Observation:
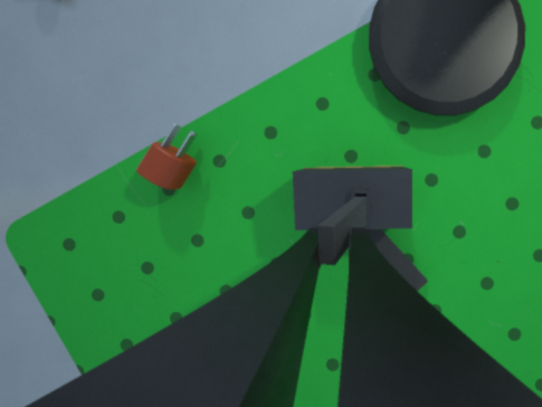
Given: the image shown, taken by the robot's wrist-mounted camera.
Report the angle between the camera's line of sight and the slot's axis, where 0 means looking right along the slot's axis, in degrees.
10

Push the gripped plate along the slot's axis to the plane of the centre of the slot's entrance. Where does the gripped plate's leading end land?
(360,206)

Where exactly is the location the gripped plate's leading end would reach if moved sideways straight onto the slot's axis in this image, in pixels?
(361,209)

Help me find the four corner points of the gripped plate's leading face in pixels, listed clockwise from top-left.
(355,196), (366,196), (366,223), (355,222)

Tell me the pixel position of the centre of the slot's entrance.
(361,206)

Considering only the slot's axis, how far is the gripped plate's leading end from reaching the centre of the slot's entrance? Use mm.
Can't tell exactly when looking along the axis: about 5 to 24 mm. A look from the side would help.

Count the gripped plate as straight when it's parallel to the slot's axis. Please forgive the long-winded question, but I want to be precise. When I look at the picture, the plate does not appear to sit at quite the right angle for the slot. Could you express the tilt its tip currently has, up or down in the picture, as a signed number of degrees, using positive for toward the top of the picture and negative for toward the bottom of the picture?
+2°

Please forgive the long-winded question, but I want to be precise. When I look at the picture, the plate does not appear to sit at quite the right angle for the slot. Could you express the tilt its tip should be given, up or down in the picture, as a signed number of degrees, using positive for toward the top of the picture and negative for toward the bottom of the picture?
-2°

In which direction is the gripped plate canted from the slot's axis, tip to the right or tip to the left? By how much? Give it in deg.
13° right

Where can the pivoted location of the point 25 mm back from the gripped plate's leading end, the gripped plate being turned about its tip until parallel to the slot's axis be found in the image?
(361,219)

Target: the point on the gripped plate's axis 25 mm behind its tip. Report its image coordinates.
(349,221)

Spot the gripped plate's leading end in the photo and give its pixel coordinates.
(361,209)

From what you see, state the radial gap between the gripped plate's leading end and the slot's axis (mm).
0.2
